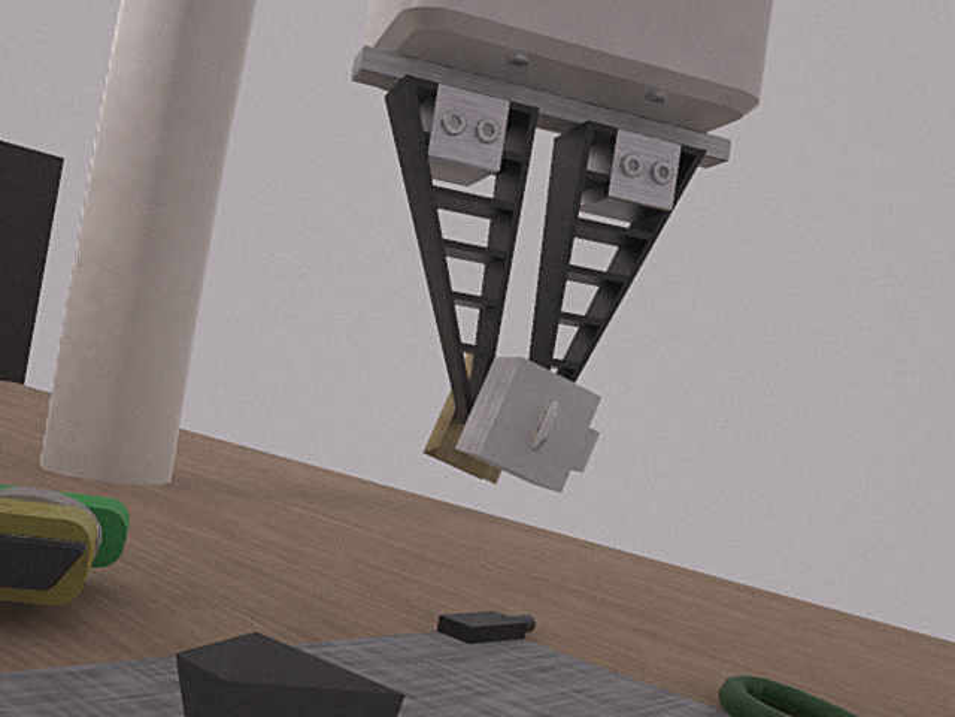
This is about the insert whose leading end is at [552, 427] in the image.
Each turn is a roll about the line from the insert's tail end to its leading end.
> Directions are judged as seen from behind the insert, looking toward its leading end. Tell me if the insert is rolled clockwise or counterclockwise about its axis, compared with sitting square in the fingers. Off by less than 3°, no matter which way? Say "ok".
counterclockwise
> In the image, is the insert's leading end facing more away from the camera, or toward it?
toward
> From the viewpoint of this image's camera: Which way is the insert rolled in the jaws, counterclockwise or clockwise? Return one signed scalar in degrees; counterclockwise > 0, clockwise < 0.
-16.1
